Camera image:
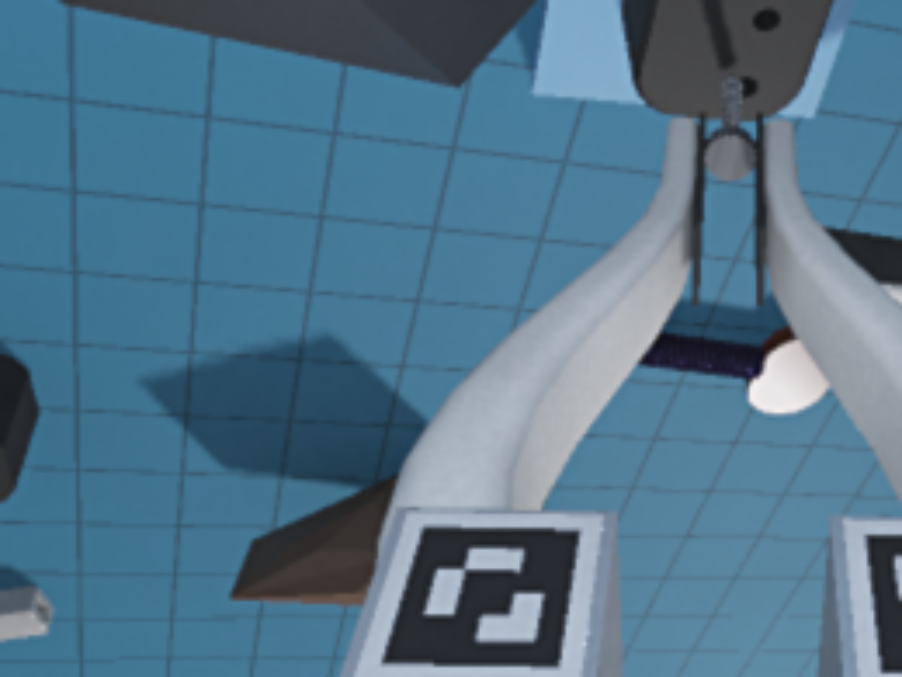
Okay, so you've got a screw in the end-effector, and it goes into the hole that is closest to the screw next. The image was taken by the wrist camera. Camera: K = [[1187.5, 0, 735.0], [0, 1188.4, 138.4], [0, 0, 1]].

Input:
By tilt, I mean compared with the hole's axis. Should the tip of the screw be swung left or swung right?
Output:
It should be swung left.
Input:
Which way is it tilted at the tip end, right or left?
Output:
right
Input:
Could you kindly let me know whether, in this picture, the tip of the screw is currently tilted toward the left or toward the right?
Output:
The tip is tilted toward the right.
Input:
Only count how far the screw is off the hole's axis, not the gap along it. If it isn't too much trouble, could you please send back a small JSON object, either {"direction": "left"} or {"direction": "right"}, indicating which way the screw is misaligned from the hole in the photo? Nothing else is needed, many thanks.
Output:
{"direction": "left"}
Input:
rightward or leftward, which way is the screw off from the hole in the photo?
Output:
leftward
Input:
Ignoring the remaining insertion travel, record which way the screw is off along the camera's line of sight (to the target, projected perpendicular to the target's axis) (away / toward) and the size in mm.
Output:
Toward, 2.8 mm
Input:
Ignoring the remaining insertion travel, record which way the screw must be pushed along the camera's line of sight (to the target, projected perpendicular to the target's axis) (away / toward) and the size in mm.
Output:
Away, 2.8 mm
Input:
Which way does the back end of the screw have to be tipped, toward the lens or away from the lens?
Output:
Away from the lens
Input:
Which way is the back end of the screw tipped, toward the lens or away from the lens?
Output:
Toward the lens
